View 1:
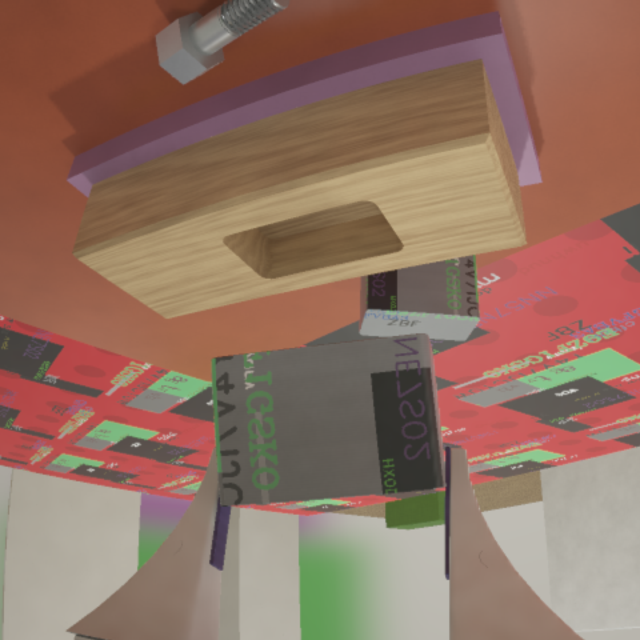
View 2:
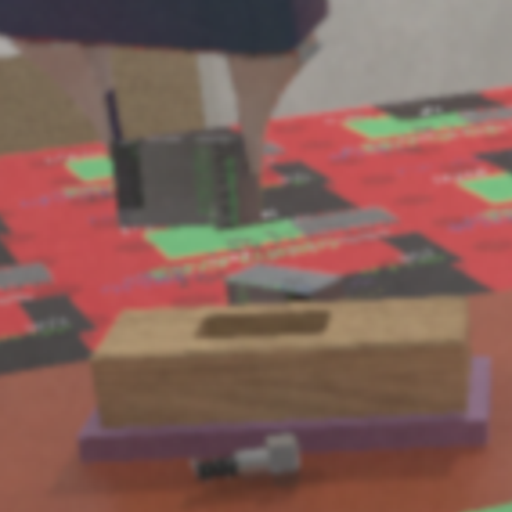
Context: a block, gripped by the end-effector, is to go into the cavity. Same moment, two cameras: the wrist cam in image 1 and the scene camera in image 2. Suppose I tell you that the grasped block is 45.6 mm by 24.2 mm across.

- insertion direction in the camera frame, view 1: [-0.06, -0.92, 0.38]
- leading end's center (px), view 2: (191, 225)

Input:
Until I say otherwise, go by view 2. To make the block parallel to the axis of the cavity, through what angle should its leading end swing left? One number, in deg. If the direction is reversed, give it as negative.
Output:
-2

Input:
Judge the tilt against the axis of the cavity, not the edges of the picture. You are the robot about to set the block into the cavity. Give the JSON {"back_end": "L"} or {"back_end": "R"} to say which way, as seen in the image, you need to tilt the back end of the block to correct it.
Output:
{"back_end": "L"}
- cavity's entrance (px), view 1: (312, 243)
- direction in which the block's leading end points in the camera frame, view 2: [0.04, 0.98, 0.18]

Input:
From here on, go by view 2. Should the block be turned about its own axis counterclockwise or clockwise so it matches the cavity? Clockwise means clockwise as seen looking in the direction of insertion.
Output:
counterclockwise
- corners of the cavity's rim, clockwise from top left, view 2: (204, 314), (333, 309), (325, 334), (191, 339)
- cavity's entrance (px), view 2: (263, 324)
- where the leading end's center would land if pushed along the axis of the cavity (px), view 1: (335, 188)
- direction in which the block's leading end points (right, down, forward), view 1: [-0.12, -0.98, 0.18]
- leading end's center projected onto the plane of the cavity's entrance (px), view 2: (207, 346)

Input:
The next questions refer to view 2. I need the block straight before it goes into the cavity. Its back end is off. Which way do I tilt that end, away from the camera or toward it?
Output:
Toward the camera.

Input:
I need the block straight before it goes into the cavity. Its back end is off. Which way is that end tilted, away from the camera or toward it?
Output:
Away from the camera.
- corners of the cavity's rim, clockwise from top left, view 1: (217, 238), (372, 198), (407, 250), (265, 280)
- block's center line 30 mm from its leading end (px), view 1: (338, 496)

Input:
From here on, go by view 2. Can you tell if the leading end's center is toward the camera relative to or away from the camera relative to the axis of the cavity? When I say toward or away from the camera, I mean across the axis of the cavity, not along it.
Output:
toward

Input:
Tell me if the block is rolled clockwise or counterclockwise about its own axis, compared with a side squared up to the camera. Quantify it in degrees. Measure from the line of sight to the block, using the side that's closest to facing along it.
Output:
clockwise, 26°
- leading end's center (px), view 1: (326, 356)
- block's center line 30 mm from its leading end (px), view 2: (184, 139)
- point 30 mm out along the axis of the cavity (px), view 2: (255, 248)

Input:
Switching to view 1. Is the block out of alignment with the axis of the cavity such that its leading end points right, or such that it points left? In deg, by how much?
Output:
left, 6°
